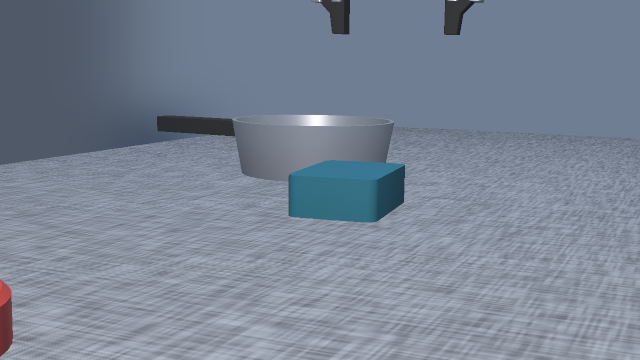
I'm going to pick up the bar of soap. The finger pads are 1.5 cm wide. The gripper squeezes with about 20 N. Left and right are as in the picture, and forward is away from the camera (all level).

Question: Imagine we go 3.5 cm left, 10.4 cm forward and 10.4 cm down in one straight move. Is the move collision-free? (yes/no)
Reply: no
